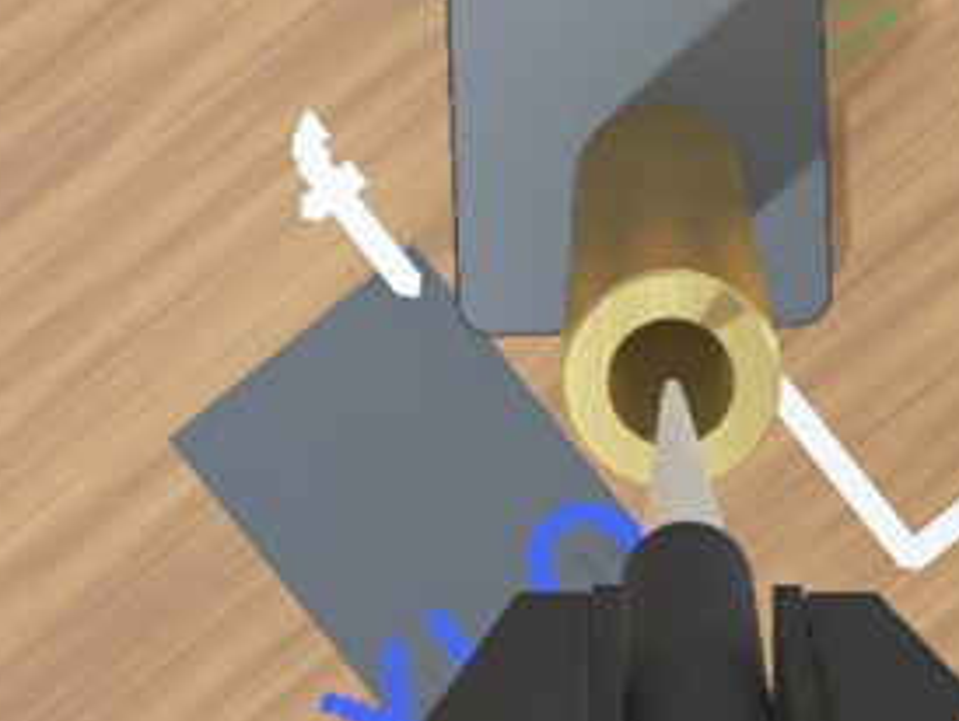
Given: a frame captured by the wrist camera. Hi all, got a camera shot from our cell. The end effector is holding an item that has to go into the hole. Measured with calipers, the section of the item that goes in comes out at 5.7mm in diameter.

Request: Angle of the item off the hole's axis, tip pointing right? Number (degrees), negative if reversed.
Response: 0.0
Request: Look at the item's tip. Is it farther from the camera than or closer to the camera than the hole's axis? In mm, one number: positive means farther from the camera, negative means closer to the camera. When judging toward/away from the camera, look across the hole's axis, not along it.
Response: -2
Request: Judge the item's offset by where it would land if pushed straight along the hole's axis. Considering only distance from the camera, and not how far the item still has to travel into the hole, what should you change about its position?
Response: Move it farther from the camera
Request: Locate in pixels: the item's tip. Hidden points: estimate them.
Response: [672, 387]
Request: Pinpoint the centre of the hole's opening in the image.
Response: [671, 382]
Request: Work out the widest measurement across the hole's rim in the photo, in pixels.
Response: 129
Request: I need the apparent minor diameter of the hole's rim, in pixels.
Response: 128
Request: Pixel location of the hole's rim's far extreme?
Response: [675, 446]
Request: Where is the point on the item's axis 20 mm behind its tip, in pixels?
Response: [680, 492]
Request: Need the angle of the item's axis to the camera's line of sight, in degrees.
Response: 17.7
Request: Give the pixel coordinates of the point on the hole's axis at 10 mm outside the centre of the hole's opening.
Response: [674, 428]
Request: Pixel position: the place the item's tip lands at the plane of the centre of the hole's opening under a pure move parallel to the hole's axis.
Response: [670, 357]
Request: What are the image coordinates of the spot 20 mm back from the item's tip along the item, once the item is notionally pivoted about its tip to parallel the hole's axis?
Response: [680, 492]
